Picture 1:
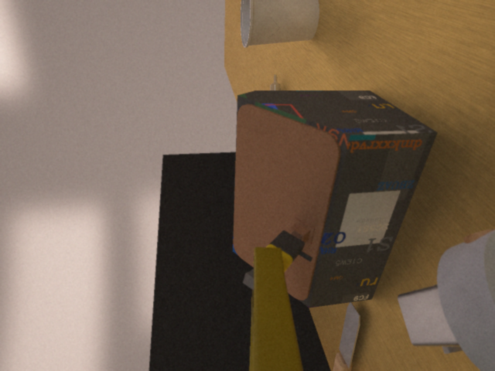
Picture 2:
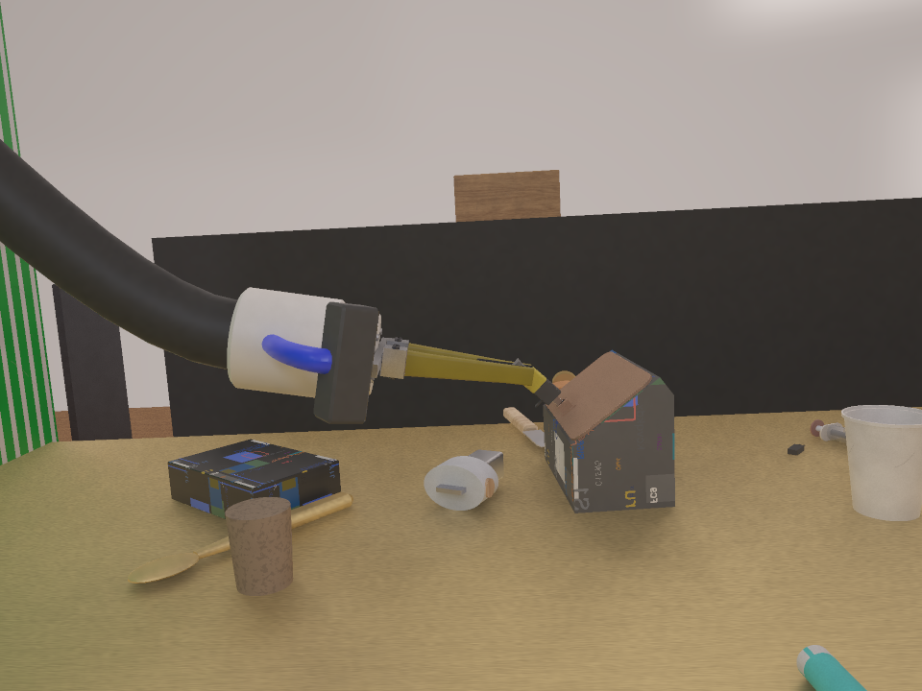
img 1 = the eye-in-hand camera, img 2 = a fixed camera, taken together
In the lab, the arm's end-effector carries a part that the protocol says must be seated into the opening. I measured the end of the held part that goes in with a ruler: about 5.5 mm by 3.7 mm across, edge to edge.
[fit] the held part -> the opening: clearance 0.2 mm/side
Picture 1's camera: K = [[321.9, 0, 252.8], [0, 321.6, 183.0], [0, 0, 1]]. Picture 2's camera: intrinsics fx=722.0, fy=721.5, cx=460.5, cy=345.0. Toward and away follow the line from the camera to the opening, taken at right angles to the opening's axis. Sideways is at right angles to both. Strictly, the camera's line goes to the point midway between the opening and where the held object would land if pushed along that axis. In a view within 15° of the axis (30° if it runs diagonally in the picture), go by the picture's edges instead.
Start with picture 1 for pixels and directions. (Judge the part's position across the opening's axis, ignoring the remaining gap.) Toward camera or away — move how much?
3.0 mm away from the camera.
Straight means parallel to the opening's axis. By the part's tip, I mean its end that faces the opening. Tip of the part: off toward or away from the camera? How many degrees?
Away, 10°
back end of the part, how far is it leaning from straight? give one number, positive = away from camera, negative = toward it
-10°
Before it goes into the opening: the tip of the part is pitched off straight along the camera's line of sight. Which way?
Away from the lens
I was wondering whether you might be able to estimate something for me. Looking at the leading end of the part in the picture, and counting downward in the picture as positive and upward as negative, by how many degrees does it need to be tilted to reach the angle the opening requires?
+6°
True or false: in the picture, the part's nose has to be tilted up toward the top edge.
False
